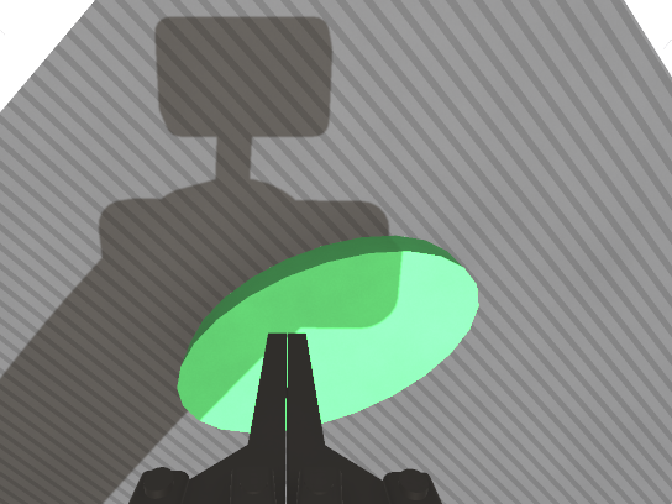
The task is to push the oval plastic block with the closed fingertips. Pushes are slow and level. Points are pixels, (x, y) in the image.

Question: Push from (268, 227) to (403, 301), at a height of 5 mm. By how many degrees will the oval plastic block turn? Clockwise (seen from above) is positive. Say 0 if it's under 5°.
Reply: 34
